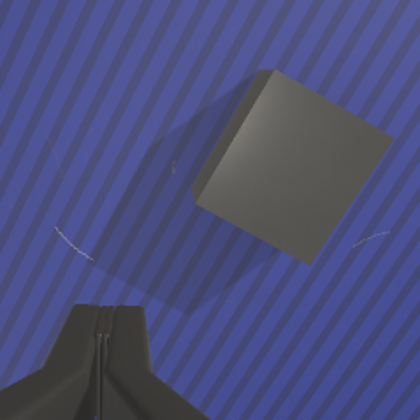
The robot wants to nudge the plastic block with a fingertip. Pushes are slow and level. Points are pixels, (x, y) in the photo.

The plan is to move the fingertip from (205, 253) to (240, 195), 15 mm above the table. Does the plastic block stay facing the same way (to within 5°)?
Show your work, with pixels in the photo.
In the photo, it goes mostly up.
The center of mass is at (284, 165).
The push's line passes left of the center of mass.
Pushing up, left of the center of mass, turns it clockwise.
Answer: No.
